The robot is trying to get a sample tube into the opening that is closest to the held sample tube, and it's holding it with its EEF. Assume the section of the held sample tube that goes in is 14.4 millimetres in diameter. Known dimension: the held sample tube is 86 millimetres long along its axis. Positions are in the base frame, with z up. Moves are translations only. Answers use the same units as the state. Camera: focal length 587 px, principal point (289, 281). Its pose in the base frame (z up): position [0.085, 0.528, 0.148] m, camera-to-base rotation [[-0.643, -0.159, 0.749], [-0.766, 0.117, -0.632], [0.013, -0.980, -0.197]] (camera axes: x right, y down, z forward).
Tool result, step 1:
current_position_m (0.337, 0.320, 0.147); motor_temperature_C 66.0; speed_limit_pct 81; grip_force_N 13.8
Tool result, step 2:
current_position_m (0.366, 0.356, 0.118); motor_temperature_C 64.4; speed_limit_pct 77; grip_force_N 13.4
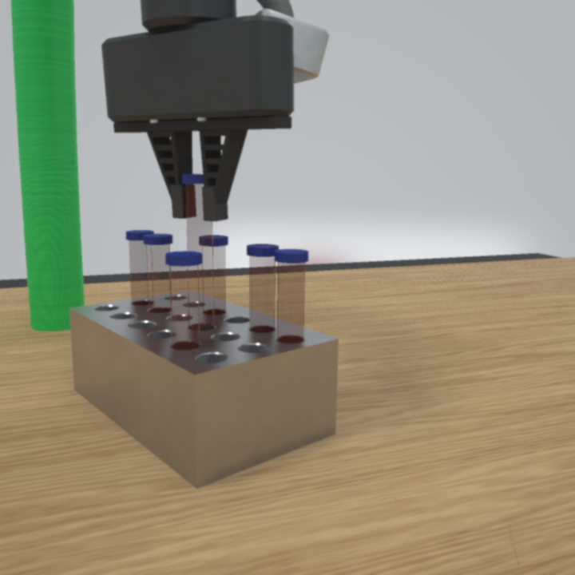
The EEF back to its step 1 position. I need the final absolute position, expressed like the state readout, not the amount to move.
(0.337, 0.320, 0.147)
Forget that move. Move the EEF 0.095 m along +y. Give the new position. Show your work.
Now at (0.366, 0.356, 0.118)
Move by (0.000, 0.095, 0.000)
x: 0.366 + 0.000 = 0.366
y: 0.356 + 0.095 = 0.451
z: 0.118 + 0.000 = 0.118
=> (0.366, 0.451, 0.118)
